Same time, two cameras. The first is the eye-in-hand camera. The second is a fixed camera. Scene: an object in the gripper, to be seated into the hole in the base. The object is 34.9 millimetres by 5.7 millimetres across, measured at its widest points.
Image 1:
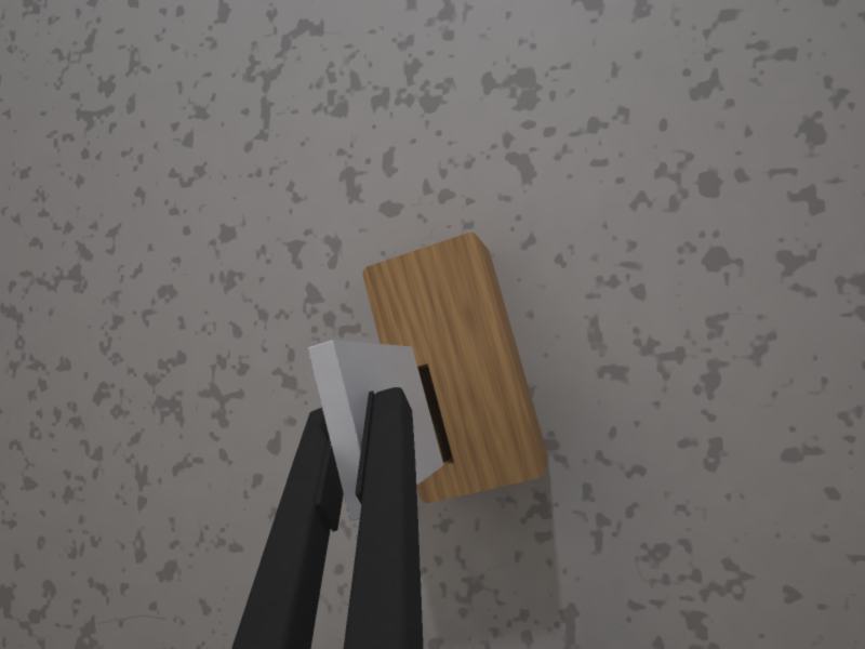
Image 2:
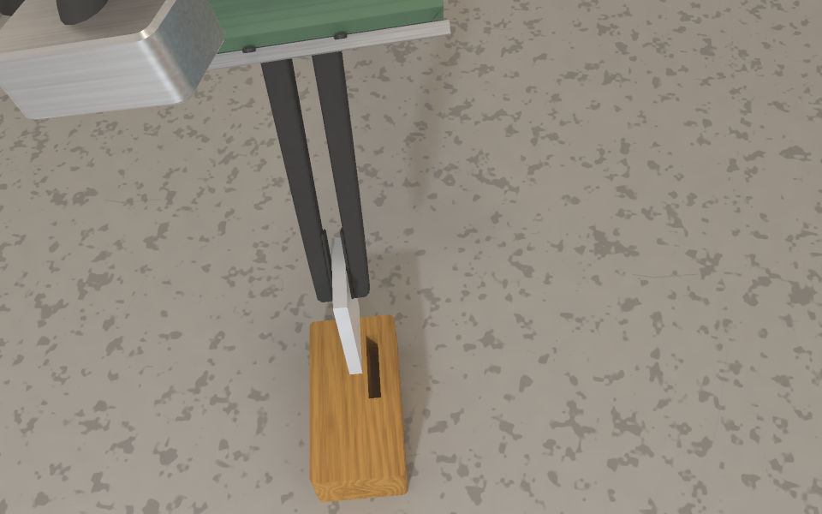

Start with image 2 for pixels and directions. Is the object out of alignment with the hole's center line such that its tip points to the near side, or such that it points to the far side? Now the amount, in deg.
0 deg
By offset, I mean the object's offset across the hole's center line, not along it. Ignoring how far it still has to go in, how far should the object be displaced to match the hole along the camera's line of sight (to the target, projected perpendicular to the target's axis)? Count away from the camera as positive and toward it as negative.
+3 mm
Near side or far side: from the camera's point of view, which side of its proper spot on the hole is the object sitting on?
Near side
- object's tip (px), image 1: [418, 407]
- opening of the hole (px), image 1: [432, 415]
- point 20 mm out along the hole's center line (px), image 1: [416, 420]
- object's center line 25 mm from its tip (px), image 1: [391, 415]
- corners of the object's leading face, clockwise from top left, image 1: [394, 352], [412, 346], [443, 464], [425, 469]
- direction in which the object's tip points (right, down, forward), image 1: [0.25, 0.06, 0.97]
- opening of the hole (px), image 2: [373, 365]
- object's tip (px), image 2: [354, 340]
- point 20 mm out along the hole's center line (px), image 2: [369, 346]
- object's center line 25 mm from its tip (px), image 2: [348, 311]
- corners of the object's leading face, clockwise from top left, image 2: [347, 308], [359, 307], [362, 373], [349, 374]
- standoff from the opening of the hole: 34 mm
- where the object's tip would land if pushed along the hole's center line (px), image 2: [362, 373]
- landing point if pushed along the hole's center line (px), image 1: [444, 400]
